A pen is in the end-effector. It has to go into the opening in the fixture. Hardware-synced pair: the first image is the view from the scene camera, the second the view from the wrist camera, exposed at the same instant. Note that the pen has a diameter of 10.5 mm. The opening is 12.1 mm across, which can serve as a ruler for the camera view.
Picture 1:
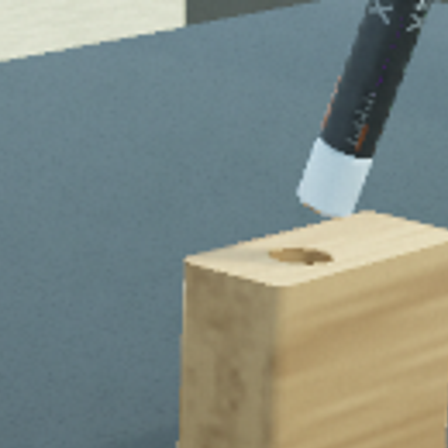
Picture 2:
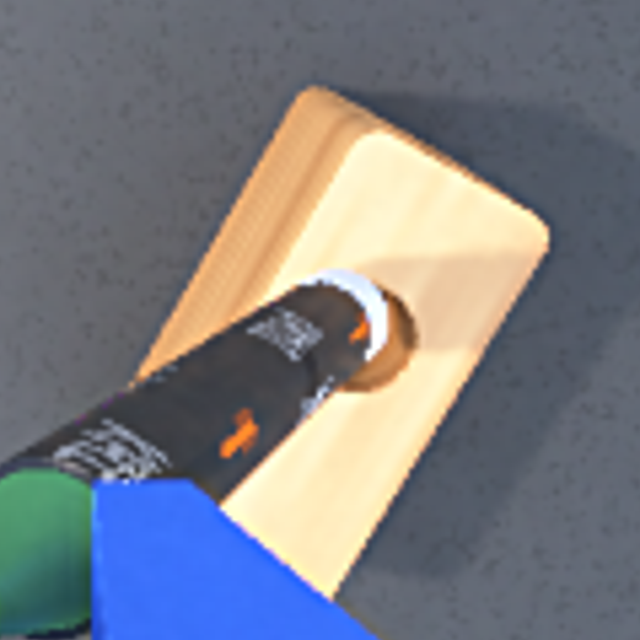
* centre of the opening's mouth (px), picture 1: (300, 255)
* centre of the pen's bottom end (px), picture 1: (323, 206)
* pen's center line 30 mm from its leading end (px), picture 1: (380, 53)
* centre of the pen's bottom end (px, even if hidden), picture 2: (337, 319)
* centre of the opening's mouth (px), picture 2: (360, 339)
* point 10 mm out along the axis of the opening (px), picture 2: (376, 360)
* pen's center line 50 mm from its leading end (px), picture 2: (242, 393)
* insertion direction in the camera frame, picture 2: [0.00, -0.28, 0.96]
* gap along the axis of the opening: 10.4 mm
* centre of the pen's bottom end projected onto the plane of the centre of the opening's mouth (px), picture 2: (322, 298)
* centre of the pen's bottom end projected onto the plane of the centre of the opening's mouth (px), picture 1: (320, 263)
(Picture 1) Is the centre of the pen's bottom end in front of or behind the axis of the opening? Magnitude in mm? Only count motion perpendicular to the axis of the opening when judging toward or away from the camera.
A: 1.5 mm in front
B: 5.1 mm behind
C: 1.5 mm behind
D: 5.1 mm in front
D
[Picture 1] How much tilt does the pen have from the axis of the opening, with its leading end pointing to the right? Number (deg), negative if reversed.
-16
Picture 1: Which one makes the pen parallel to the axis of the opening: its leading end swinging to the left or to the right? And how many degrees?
right, 16 degrees
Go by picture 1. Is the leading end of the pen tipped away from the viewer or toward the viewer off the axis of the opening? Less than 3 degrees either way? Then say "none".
away
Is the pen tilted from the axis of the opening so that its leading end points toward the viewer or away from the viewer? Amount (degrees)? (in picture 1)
away, 8 degrees
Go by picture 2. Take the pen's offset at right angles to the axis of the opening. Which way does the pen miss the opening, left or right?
left
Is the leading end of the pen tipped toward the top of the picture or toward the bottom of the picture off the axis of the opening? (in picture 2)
down
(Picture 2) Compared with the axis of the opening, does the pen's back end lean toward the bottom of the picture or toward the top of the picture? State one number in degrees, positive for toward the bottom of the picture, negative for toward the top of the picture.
-5
